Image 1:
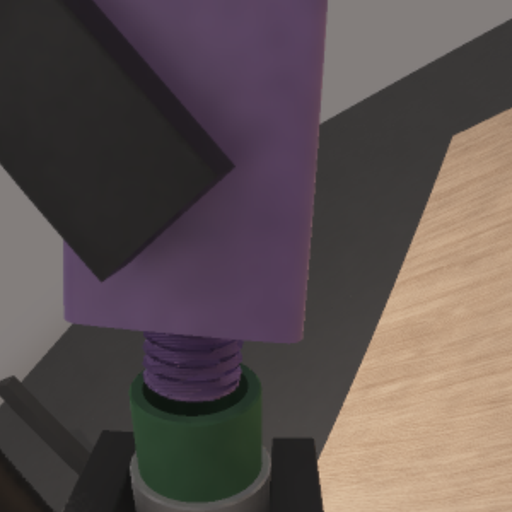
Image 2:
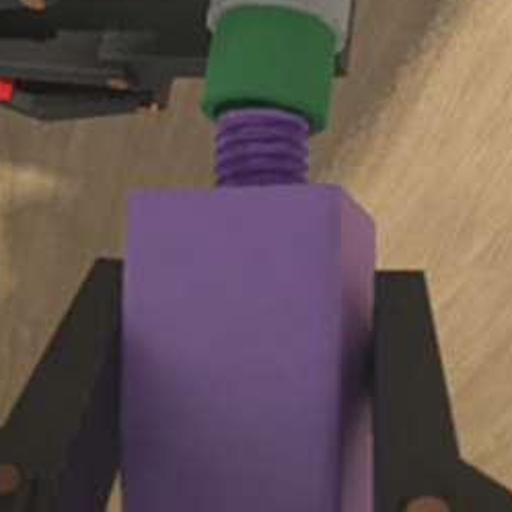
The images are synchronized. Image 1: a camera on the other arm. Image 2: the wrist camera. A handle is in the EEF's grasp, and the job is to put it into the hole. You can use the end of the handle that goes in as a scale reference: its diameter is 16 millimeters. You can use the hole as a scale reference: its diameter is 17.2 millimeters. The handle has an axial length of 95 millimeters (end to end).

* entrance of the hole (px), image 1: (195, 385)
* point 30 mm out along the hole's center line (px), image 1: (185, 207)
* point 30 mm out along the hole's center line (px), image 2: (237, 296)
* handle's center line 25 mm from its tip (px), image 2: (258, 272)
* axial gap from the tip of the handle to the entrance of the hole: 1.0 mm
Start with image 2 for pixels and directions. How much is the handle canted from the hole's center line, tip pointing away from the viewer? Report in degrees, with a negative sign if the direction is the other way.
-2
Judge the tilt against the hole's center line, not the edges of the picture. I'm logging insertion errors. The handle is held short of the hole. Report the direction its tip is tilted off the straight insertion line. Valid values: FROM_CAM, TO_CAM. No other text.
TO_CAM
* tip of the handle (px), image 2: (262, 122)
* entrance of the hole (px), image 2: (263, 118)
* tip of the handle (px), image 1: (191, 380)
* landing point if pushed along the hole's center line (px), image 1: (192, 385)
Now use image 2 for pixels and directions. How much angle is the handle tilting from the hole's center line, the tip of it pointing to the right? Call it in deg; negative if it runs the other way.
-7
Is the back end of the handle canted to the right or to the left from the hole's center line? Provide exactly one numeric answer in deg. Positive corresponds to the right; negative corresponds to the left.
7
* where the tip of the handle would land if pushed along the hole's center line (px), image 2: (262, 117)
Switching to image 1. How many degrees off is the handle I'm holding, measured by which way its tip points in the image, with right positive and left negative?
-5°
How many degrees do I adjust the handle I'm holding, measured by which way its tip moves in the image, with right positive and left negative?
5°
